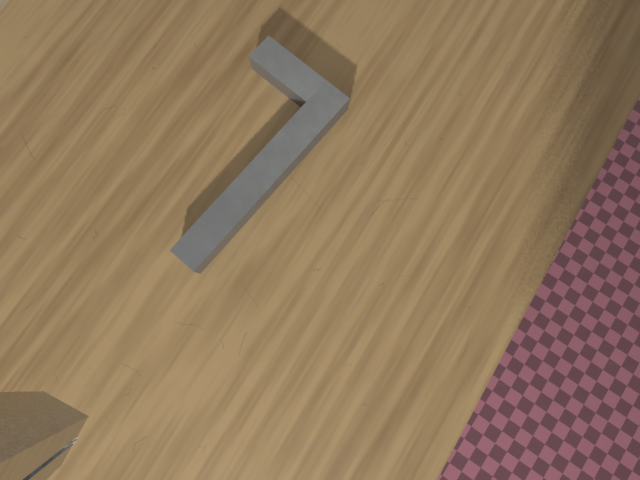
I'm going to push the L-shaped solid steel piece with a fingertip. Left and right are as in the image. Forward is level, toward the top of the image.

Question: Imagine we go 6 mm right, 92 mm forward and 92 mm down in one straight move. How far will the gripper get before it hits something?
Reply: All the way
